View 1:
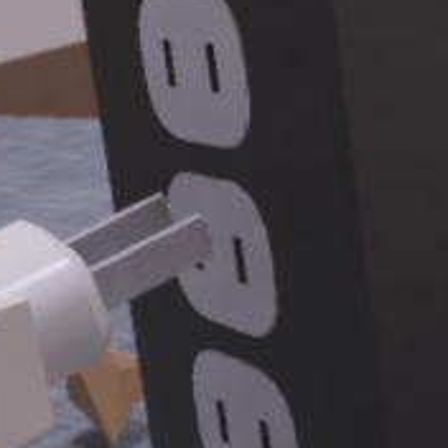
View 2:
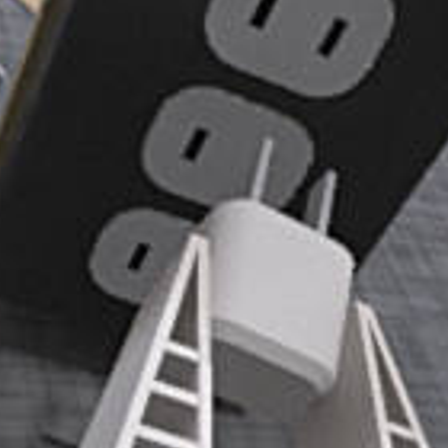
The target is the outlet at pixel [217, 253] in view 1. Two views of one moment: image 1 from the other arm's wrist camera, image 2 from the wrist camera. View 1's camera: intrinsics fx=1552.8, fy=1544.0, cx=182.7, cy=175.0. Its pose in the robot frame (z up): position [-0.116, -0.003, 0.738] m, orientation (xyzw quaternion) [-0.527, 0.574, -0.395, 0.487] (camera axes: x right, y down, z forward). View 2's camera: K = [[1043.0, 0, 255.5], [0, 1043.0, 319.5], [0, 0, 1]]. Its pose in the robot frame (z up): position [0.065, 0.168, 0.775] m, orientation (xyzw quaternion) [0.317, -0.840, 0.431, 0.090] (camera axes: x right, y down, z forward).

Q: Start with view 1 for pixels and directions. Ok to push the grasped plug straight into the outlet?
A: Not yet. Swing the grasped plug's tail end 10.7° toward the top of the picture and 9.9° toward the viewer, pivoting on its tip. Twist it 4.1° anticlockwise, as seen from its tail end. Shift the grasped plug 5.7 mm toward the bottom of the picture and 10.7 mm away from the viewer. Then slide it straight in.
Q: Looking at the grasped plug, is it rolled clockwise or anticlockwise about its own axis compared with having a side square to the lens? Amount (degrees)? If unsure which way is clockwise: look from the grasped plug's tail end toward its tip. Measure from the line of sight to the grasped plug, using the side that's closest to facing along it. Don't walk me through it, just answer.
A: 24.2° clockwise
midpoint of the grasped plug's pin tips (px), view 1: (189, 222)
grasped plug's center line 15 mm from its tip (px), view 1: (97, 268)
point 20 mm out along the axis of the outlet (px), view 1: (101, 288)
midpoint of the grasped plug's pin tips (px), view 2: (292, 164)
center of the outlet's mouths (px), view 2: (227, 156)
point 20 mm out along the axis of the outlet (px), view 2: (228, 223)
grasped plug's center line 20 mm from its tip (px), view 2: (274, 249)
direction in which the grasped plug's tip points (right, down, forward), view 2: [0.17, -0.78, 0.60]
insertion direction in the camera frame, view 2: [-0.02, -0.68, 0.73]
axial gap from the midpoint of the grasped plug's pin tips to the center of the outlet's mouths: 8.7 mm
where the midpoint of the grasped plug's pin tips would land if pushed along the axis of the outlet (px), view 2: (290, 137)
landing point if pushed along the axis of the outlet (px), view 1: (240, 207)
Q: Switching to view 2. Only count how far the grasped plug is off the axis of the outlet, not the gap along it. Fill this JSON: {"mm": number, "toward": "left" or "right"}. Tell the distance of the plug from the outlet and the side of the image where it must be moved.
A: {"mm": 11.6, "toward": "left"}
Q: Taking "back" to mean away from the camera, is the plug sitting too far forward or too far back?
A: too far forward
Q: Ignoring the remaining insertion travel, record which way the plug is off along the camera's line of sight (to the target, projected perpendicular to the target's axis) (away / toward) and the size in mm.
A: Toward, 3.5 mm
